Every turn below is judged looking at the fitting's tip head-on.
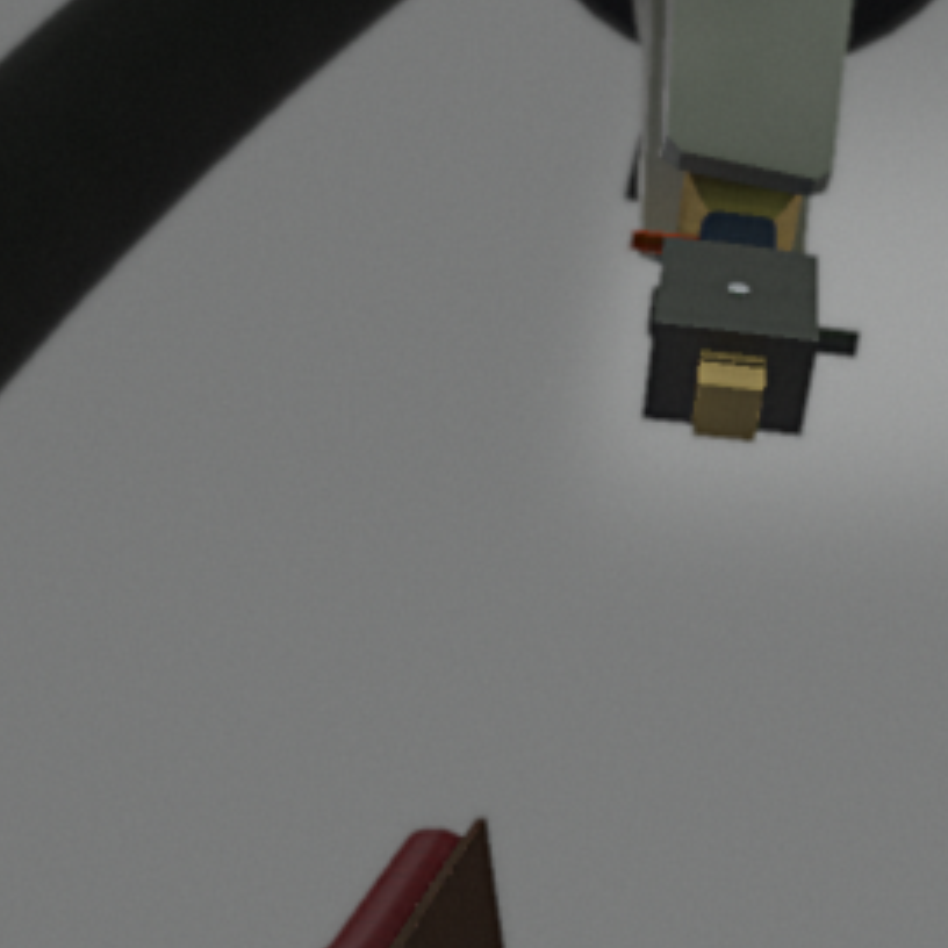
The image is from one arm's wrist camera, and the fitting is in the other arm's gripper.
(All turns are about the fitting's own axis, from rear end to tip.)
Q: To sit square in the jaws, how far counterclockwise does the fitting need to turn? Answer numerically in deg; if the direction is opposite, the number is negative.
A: -6
